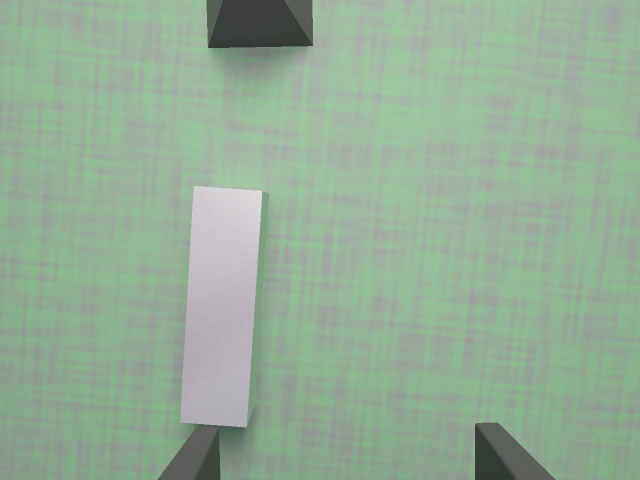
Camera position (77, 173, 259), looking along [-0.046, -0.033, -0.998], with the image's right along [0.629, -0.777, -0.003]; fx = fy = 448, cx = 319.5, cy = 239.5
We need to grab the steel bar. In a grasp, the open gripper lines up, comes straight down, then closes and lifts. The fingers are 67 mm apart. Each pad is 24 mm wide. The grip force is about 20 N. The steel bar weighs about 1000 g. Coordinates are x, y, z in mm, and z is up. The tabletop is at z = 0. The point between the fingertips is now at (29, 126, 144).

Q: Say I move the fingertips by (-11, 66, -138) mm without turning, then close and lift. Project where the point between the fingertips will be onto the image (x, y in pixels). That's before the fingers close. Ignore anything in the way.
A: (231, 275)

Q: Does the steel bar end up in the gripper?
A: Yes.

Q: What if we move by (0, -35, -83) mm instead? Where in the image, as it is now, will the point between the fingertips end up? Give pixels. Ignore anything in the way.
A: (397, 412)

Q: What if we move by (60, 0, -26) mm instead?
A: (463, 278)

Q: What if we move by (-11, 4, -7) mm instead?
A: (309, 476)
